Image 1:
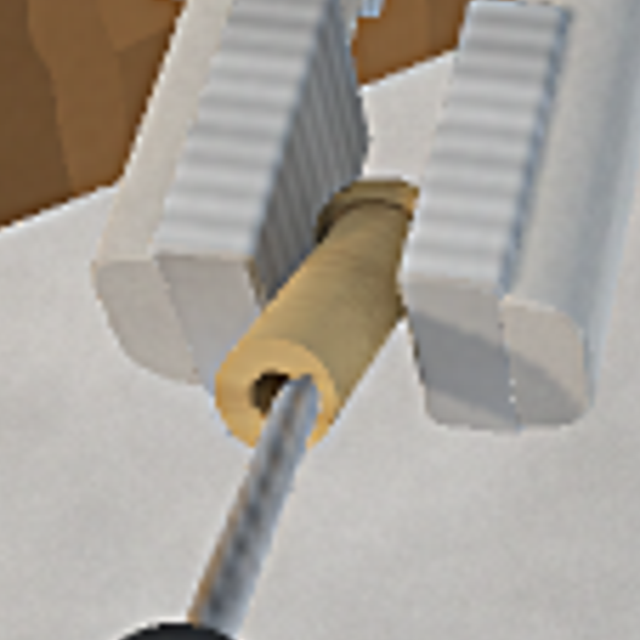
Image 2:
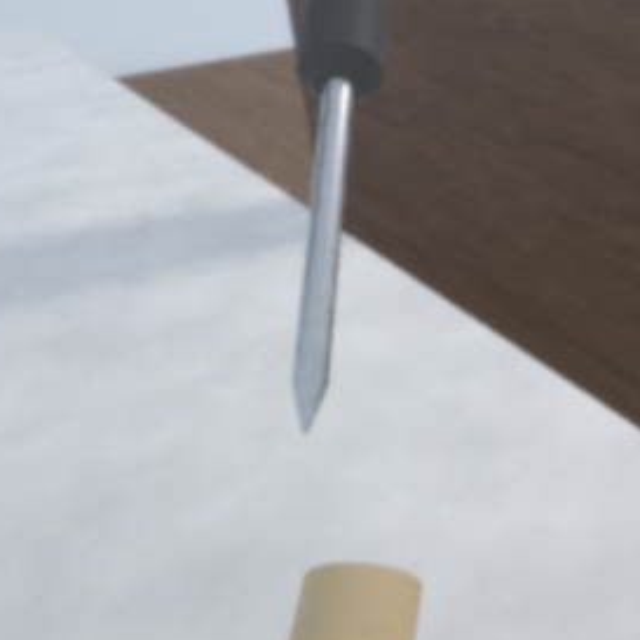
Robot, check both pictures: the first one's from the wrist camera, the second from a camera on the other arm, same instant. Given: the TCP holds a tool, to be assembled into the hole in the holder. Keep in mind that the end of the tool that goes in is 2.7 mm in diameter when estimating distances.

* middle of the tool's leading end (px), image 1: [308, 375]
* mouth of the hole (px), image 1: [274, 396]
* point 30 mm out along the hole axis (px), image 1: [102, 631]
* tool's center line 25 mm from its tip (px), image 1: [233, 569]
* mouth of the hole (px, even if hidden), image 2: [363, 582]
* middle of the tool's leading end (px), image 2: [304, 434]
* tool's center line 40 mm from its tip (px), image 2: [341, 59]
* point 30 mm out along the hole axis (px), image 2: [427, 247]
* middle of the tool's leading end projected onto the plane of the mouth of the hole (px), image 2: [274, 552]
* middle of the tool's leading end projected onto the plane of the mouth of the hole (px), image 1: [346, 322]

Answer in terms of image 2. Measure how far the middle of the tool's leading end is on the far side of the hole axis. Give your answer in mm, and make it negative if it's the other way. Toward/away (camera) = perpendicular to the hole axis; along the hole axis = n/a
-4.0

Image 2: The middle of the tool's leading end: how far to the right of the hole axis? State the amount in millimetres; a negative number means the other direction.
-6.2

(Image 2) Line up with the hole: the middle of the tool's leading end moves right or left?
right

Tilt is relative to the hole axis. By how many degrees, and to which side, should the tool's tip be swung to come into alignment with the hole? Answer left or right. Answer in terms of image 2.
7.9 degrees, left

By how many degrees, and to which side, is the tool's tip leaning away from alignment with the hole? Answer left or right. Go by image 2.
7.9 degrees, right
